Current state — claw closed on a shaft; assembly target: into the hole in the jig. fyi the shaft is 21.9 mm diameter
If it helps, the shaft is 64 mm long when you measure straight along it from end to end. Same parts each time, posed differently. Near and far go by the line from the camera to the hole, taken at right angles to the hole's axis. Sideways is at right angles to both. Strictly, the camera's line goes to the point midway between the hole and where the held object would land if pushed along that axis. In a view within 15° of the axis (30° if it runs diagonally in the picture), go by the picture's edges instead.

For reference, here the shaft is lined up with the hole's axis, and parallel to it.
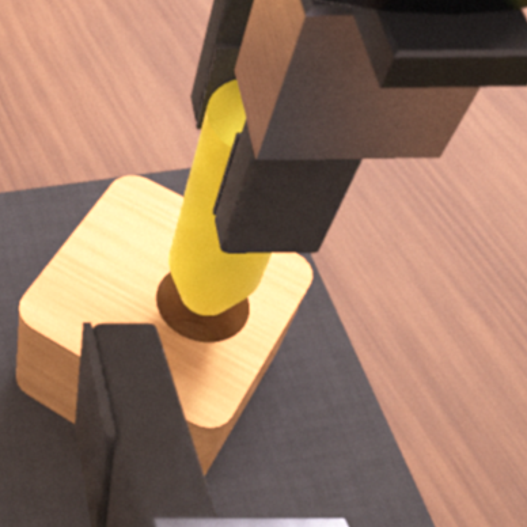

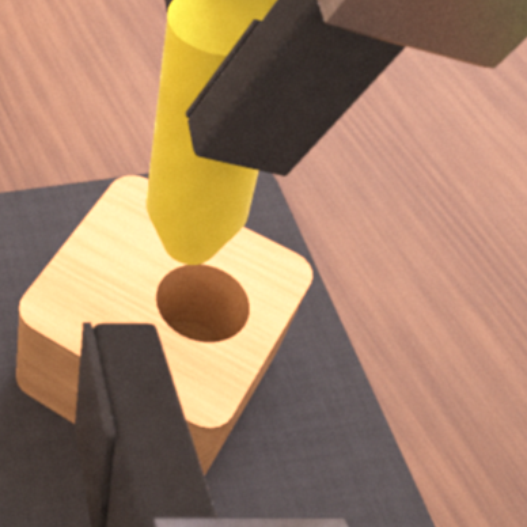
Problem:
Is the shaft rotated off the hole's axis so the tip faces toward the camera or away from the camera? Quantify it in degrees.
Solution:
Toward, 3°
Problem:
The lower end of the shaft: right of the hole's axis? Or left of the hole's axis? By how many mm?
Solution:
Left, 6.8 mm
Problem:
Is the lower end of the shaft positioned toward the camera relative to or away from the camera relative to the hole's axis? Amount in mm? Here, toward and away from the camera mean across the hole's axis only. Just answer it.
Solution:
Toward, 3.0 mm
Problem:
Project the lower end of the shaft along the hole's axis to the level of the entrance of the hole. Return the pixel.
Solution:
(172,303)

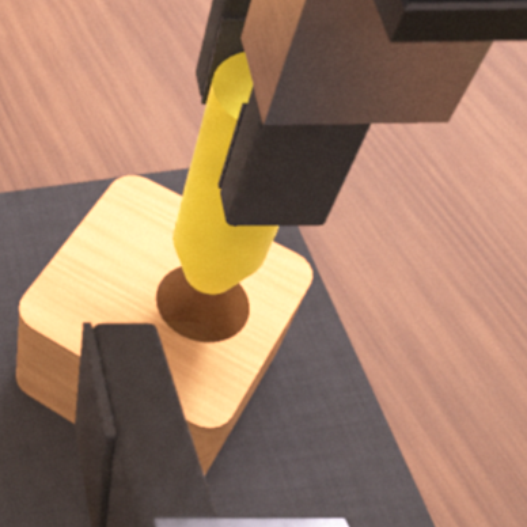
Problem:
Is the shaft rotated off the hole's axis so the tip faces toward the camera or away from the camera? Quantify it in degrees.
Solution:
0°
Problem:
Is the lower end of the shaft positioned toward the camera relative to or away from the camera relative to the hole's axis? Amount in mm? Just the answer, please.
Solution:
Away, 3.9 mm
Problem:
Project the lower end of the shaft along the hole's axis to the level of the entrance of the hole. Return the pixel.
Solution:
(204,289)

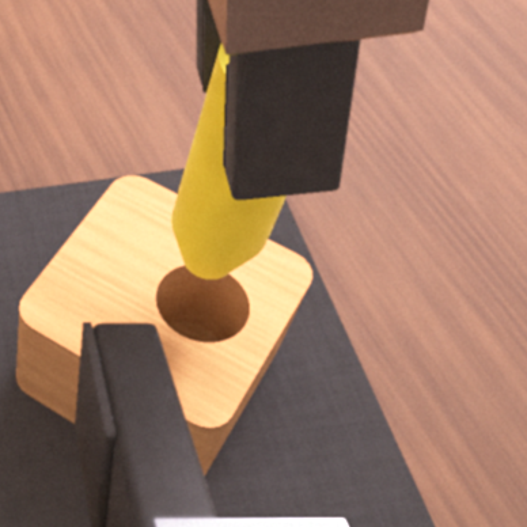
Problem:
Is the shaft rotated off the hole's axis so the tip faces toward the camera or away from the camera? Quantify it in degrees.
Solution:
Toward, 1°
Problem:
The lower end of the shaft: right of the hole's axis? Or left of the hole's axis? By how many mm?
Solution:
Left, 2.1 mm
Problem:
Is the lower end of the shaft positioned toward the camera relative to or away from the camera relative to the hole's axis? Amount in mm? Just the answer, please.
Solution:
Away, 2.4 mm
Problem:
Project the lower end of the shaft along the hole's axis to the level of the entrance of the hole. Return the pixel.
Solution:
(196,292)

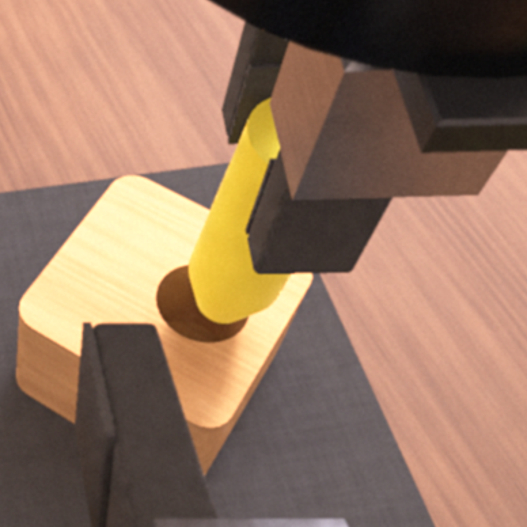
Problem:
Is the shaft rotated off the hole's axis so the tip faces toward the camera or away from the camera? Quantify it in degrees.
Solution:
Away, 1°
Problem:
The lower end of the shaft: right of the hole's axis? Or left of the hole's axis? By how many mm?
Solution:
Right, 4.1 mm
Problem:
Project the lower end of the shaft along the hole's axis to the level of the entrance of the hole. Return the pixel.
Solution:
(219,305)

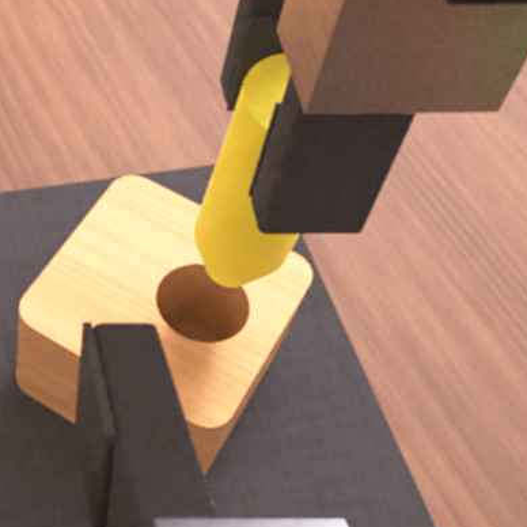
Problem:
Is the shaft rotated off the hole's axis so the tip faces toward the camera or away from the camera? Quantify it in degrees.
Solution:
Away, 4°
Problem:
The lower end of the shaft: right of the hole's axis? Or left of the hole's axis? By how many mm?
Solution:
Right, 3.3 mm
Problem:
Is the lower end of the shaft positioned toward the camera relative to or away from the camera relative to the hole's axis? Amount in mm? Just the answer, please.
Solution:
Away, 5.4 mm
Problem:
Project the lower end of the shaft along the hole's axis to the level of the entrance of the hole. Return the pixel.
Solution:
(221,289)

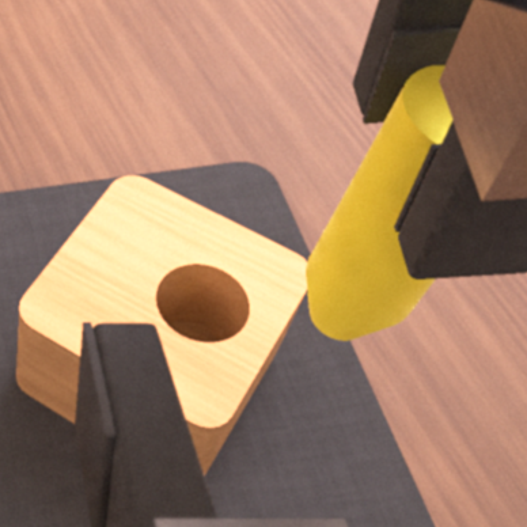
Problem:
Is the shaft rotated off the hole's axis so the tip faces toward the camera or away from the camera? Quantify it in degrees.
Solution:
Toward, 2°
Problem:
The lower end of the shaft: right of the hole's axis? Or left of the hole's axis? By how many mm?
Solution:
Right, 28.6 mm
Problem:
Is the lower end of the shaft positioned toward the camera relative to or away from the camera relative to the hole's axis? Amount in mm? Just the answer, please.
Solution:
Toward, 6.5 mm
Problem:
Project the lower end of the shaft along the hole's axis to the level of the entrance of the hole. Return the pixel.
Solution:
(307,371)

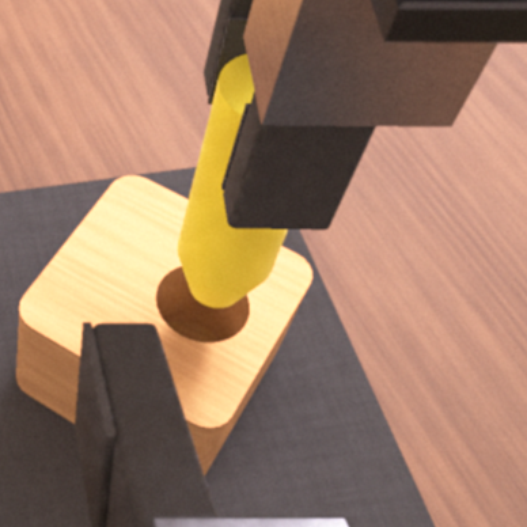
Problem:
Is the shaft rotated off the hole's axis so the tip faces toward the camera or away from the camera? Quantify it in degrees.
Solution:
Toward, 3°
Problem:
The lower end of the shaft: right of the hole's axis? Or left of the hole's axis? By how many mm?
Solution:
Right, 1.6 mm
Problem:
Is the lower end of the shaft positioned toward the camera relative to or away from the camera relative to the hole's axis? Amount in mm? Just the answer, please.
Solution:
Toward, 0.9 mm
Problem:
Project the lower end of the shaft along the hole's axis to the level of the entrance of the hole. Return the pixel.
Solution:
(207,307)
